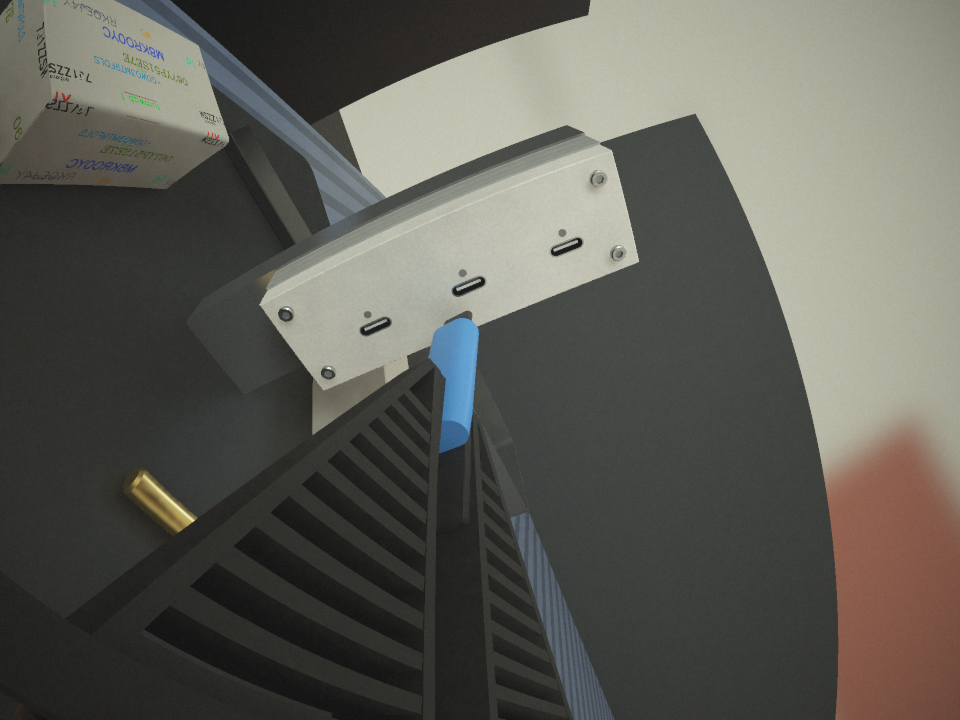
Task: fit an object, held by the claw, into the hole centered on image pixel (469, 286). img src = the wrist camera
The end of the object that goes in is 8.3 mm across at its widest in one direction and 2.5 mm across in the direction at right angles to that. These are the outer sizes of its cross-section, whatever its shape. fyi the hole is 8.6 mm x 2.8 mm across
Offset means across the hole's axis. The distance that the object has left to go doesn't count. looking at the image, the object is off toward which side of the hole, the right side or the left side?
the left side
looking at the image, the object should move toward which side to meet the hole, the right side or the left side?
the right side
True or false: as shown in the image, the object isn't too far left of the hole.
False
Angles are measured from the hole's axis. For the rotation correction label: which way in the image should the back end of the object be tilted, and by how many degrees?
Right, 10°
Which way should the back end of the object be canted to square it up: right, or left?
It should be canted right.
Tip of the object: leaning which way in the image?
Right
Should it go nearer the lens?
Yes
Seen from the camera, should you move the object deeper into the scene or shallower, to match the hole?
Shallower
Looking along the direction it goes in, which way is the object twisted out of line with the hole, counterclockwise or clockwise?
It's twisted 9° counterclockwise out of line.
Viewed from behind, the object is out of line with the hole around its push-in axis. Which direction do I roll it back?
Clockwise
